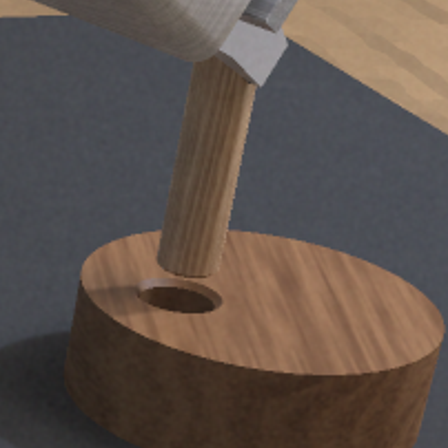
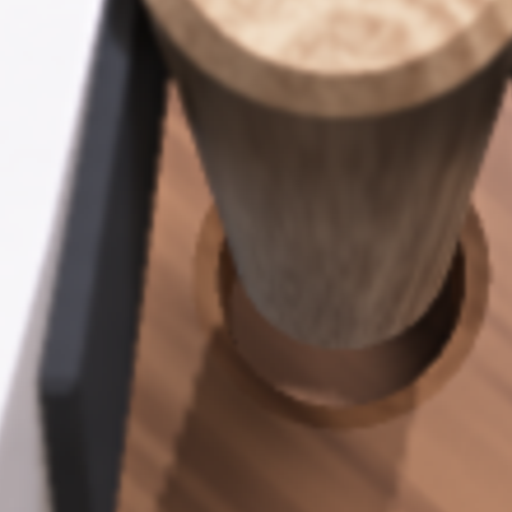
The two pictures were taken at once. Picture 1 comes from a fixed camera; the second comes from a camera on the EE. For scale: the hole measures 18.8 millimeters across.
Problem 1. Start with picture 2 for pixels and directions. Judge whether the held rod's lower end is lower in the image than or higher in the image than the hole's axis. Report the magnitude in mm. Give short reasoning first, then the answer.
Tip at [342, 237], hole at [341, 270]
Gap along the axis ≈ 7.2 mm
Pushed straight in, it lands at [342, 254]
Its miss has a component of 16.8 px toward the top of the picture
Scale that way ≈ 13.83 px/mm
Offset = 16.8 / 13.83 = 1.2 mm
So: higher, 1.2 mm

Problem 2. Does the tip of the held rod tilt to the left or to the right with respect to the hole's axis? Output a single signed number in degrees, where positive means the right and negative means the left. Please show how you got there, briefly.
Tip at [342, 237]
50 mm back along its center line: [342, 52]
If it were straight, that would be at [343, 53]
The difference has a component of 0.7 px to the left
At about 21.51 px/mm, that's 0.7 / 21.51 = 0.0 mm
Its top leans asin(0.0 / 50) = 0° that way
So: 0

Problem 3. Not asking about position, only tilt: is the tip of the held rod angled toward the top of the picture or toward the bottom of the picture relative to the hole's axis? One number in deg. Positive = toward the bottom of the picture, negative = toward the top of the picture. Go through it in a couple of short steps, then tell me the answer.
Tip at [342, 237]
50 mm back along its center line: [342, 52]
If it were straight, that would be at [343, 53]
The difference has a component of 1.1 px toward the top of the picture
At about 21.12 px/mm, that's 1.1 / 21.12 = 0.1 mm
Its top leans asin(0.1 / 50) = 0° that way
So: 0
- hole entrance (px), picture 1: [178, 295]
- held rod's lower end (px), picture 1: [186, 268]
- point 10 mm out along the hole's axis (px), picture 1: [185, 258]
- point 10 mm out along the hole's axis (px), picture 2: [341, 248]
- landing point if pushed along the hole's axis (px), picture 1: [181, 294]
